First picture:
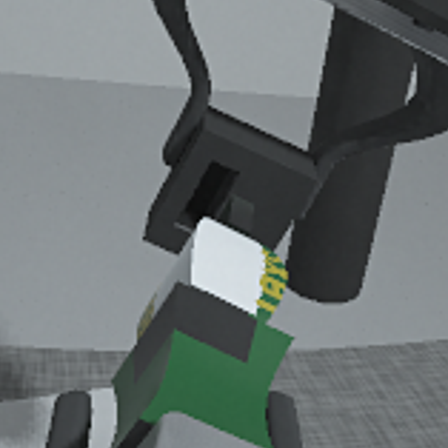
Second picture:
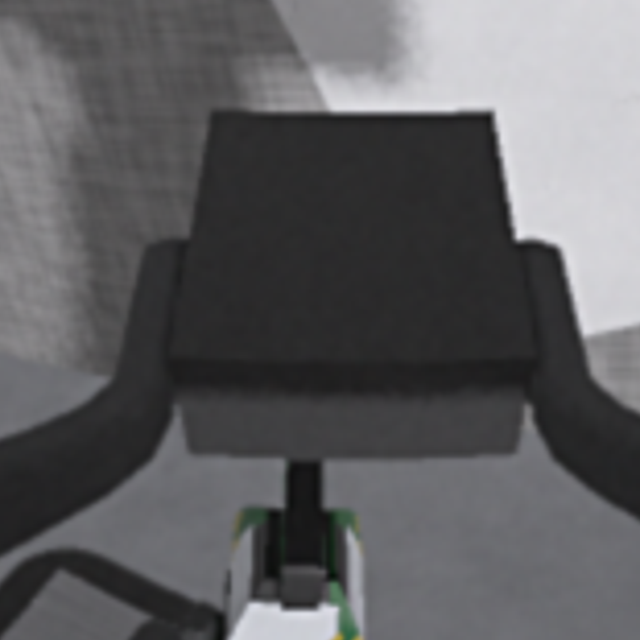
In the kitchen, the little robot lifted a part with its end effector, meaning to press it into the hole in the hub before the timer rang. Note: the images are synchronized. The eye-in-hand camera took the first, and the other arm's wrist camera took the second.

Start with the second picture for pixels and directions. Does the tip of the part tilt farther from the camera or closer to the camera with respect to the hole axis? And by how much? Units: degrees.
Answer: 1° closer

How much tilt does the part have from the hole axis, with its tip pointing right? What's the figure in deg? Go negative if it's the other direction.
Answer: +4

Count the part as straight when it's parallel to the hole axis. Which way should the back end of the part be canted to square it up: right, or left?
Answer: It should be canted right.

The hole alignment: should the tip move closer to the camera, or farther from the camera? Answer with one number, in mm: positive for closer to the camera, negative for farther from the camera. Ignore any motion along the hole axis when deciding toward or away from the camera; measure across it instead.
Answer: -7.6

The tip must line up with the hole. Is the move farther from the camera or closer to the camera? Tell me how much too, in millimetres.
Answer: 7.6 mm farther

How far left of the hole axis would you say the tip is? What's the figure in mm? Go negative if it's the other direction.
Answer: -0.2
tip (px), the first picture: [223, 229]
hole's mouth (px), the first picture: [206, 199]
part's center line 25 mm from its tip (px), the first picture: [211, 299]
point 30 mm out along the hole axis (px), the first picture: [201, 269]
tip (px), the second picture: [304, 510]
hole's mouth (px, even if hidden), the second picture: [291, 332]
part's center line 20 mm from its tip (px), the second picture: [297, 578]
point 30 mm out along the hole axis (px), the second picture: [300, 476]
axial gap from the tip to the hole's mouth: 25.4 mm
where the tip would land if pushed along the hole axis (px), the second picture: [296, 390]
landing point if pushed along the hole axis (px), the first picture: [224, 175]

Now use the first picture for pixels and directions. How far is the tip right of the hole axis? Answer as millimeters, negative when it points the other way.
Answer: +3.9

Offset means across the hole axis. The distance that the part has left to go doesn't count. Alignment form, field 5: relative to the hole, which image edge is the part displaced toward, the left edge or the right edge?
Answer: Right edge
